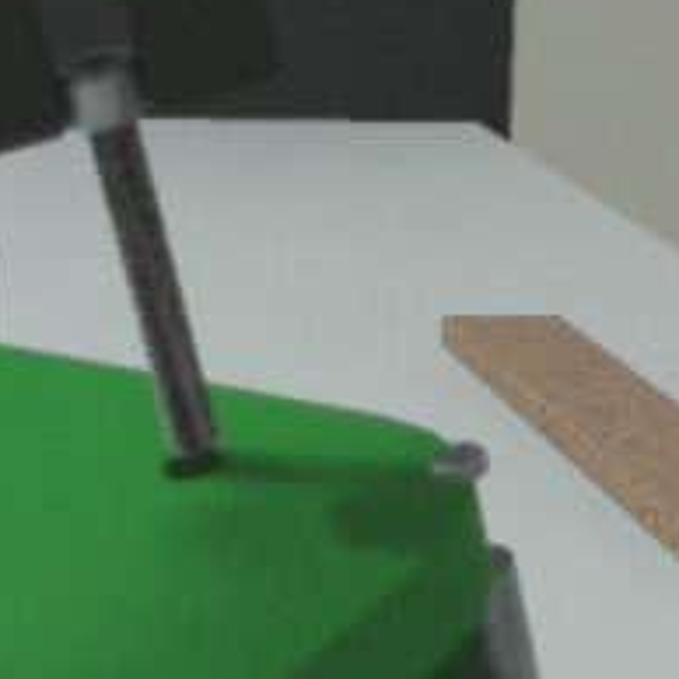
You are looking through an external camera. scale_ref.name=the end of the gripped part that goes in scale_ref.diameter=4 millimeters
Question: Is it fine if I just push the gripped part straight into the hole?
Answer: Yes. It's lined up and straight, so slide it straight in.
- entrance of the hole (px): (195, 462)
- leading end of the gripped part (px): (195, 445)
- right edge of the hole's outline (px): (228, 453)
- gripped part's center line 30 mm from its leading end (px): (100, 82)
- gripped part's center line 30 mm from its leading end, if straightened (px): (103, 81)
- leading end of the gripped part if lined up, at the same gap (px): (191, 446)
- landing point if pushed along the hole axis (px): (199, 461)
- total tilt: 0.4°
